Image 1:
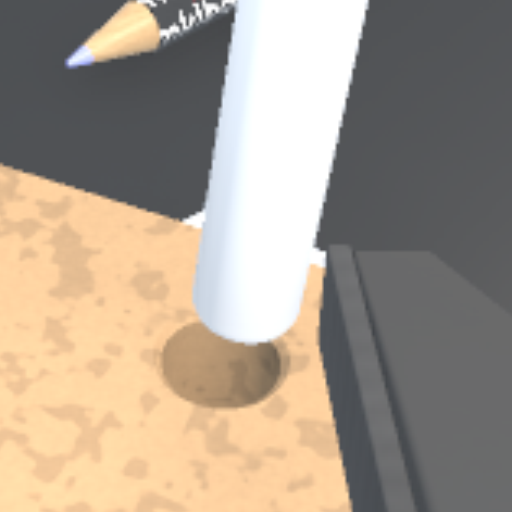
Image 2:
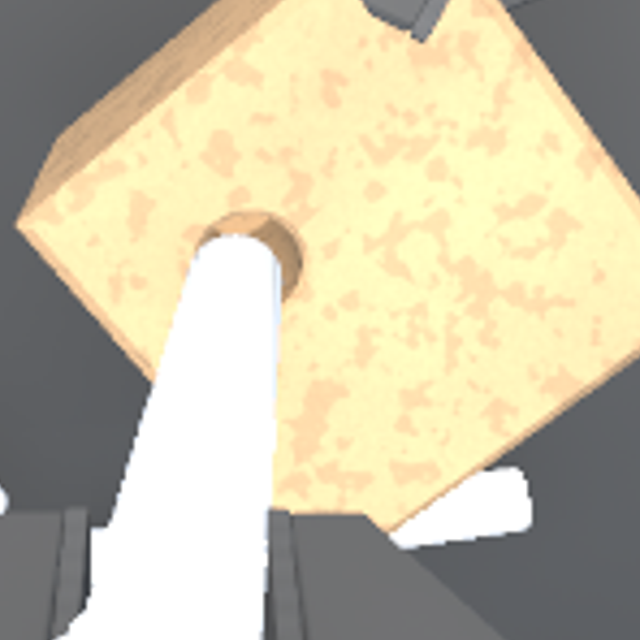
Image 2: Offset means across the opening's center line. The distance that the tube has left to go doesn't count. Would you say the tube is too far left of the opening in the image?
Yes
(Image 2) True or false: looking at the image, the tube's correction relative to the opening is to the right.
True
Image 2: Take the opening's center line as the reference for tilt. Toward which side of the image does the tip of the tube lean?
Right
